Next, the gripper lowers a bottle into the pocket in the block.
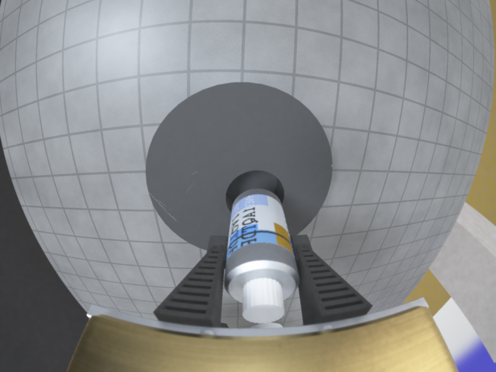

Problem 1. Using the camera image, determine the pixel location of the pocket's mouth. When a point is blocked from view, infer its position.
(255, 197)
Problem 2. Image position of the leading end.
(257, 209)
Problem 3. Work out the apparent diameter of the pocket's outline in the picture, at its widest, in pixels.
59 px
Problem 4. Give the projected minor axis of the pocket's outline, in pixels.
51 px
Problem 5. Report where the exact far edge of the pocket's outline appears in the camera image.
(261, 220)
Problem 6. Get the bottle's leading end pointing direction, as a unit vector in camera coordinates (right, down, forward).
[0.00, -0.45, 0.89]
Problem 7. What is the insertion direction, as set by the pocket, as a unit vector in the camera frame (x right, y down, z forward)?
[-0.10, -0.45, 0.89]
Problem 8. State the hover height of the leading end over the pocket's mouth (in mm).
9.5 mm
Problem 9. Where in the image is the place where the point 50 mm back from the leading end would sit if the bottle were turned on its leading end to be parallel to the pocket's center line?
(272, 269)
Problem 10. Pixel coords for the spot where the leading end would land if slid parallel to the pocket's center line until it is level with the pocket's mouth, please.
(255, 201)
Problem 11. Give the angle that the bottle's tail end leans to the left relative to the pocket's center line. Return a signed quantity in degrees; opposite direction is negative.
6
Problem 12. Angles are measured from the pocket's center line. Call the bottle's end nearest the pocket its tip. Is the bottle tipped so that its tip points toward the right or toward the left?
Its tip points toward the right.
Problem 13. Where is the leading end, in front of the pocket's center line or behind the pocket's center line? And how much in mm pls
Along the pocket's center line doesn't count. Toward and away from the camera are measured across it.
Behind, 2.6 mm
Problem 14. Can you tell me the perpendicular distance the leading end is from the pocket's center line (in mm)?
2.7 mm
